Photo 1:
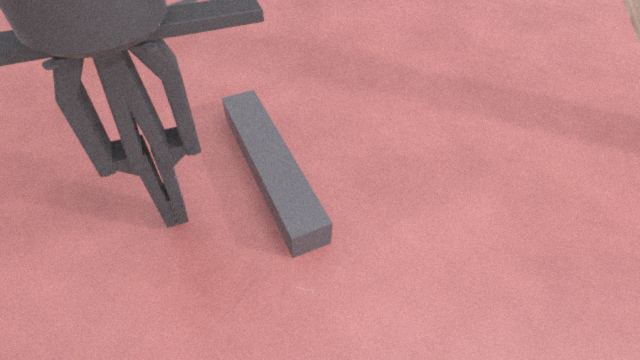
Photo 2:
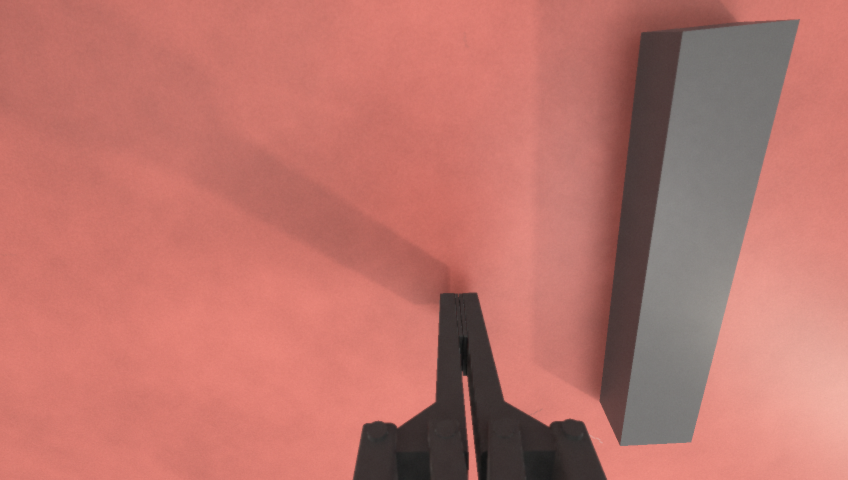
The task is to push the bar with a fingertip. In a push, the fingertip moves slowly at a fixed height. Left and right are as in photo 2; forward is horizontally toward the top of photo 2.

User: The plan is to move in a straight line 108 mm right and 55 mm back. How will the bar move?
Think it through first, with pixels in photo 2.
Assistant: The push goes from (458, 311) to (717, 424).
In photo 2, it goes mostly right.
The center of mass is at (669, 267). Projected to the push's height, it's at (663, 261).
The push's line passes below the center of mass.
Pushing right, below the center of mass, turns it counterclockwise.
Answer: It slides, and turns counterclockwise by about 25° (seen from above).
